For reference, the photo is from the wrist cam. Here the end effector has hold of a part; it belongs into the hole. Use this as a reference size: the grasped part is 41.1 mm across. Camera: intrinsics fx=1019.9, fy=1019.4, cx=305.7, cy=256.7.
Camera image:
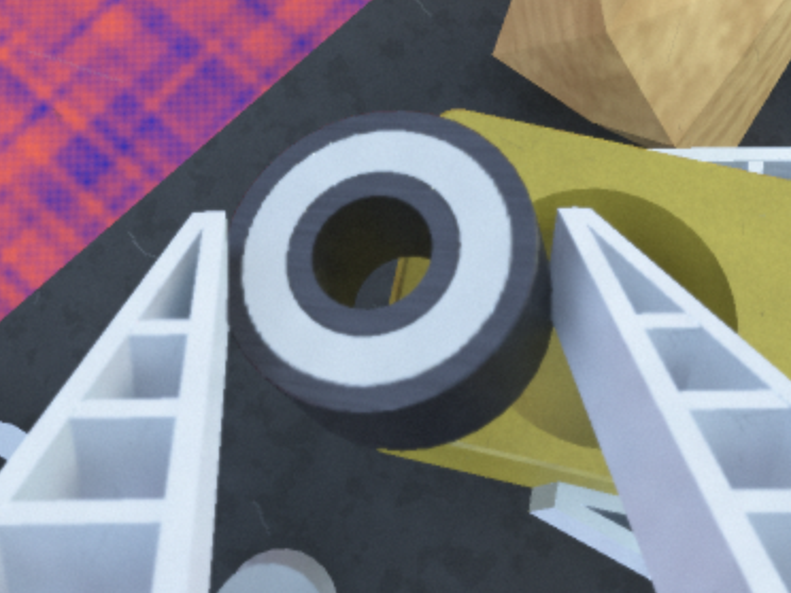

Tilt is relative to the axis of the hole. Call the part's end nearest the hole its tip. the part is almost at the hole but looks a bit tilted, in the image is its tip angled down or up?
its tip is angled down.

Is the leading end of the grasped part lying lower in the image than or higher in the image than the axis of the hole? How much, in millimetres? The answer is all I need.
Lower, 2.3 mm

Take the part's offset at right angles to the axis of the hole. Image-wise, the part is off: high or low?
Low

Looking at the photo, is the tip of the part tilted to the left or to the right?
To the right.

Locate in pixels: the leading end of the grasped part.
[406, 307]

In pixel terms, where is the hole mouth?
[602, 314]

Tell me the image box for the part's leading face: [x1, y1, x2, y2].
[271, 178, 555, 450]

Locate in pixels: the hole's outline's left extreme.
[468, 313]

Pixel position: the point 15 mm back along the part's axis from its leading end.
[380, 266]

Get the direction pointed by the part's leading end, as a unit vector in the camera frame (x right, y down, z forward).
[0.31, 0.40, 0.86]

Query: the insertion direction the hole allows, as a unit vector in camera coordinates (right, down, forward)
[-0.01, 0.30, 0.95]

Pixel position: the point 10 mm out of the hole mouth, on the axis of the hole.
[622, 296]

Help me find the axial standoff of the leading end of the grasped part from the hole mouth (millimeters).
12.3 mm

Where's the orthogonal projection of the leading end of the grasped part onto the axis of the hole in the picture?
[627, 292]
